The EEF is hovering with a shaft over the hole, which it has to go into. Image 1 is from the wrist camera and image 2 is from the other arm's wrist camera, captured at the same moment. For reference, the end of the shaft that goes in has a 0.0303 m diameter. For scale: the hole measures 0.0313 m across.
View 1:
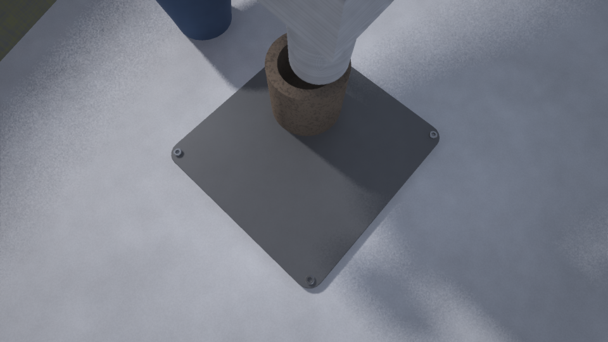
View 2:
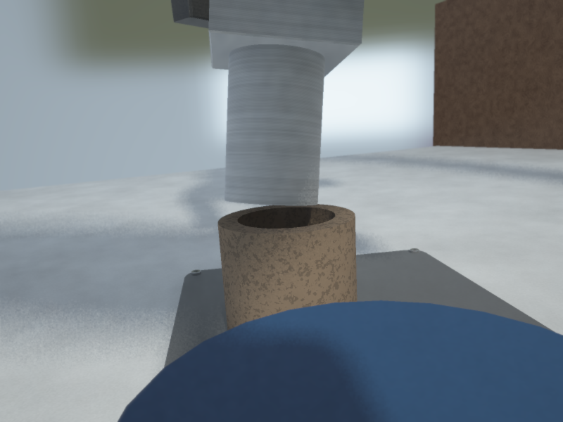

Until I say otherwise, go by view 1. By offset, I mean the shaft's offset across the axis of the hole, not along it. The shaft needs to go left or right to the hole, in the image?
Left

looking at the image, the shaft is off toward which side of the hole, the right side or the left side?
the right side

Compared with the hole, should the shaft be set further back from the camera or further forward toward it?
Further forward

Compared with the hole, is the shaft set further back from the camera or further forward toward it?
Further back

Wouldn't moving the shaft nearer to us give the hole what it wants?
Yes

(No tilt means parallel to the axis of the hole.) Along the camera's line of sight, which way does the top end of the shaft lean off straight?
Toward the camera

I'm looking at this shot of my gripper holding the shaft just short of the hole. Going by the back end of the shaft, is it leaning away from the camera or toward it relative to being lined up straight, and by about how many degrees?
Toward the camera, 8.9°
